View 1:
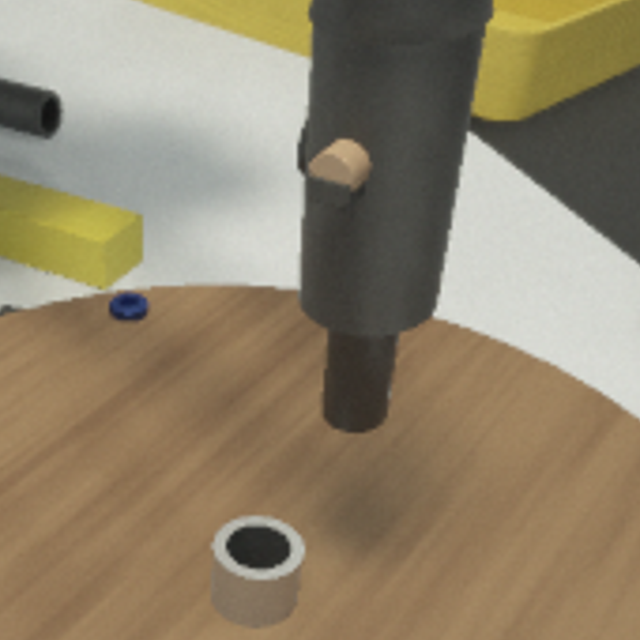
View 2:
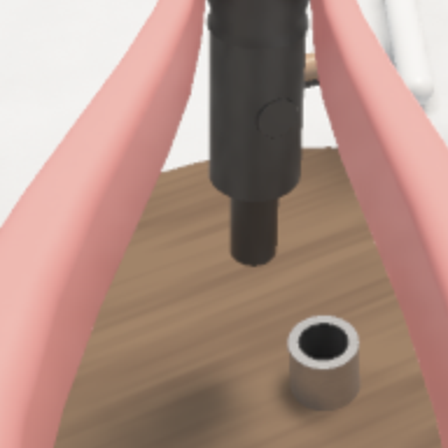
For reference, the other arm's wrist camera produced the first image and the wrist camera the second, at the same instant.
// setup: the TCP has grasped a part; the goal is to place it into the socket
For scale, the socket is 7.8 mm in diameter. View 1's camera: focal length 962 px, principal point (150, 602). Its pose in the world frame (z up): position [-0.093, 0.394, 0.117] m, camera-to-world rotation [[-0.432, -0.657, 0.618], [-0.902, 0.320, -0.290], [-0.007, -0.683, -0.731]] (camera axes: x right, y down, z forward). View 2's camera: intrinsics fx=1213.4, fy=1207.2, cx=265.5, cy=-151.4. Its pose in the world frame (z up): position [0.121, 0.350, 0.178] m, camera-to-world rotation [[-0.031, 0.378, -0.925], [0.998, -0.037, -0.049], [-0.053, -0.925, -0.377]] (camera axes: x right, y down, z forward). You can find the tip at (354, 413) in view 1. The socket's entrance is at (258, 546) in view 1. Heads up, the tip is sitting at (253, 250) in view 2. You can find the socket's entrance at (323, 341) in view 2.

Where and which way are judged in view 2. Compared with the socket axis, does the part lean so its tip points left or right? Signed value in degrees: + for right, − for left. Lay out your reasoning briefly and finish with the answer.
Tip at (253, 250)
30 mm back along its center line: (256, 80)
If it were straight, that would be at (240, 80)
The difference has a component of 15.8 px right
At about 7.12 px/mm, that's 15.8 / 7.12 = 2.2 mm
Its tail end leans asin(2.2 / 30) = 4° that way, so its tip points left
Answer: -4
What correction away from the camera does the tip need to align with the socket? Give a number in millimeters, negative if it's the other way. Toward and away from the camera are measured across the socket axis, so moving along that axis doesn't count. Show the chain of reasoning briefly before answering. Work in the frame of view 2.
View 2: tip at (253, 250), socket at (323, 341)
View 1: tip at (354, 413), socket at (258, 546)
Let g be the gap along the axis, d the offset away from view 2's camera, and s the offset to the right in view 2
s ≈ -9.8 mm
In view 2 it looks 12.9 mm out along the axis: 0.71 g + 0.7 d + 0.02 s = 12.9
In view 1 it looks 15.4 mm out along the axis: 0.73 g - 0.55 d - 0.42 s = 15.4
Solving: g = 16.8 mm, d = 1.7 mm
Answer: -1.7
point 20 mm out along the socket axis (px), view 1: (273, 407)
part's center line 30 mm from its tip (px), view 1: (385, 132)
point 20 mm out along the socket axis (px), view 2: (318, 237)
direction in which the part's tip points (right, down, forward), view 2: [-0.02, 0.93, 0.37]
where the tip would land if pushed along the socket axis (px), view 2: (259, 337)
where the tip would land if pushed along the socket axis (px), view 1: (333, 527)
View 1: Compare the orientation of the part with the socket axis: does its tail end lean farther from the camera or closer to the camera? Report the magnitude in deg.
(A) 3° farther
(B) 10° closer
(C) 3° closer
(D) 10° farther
C
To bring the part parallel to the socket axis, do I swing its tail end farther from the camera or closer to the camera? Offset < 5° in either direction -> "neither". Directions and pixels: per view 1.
neither
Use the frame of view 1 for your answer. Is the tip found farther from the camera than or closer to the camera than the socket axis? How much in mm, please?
farther, 5.1 mm
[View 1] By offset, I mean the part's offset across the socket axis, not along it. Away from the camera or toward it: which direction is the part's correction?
Toward the camera.
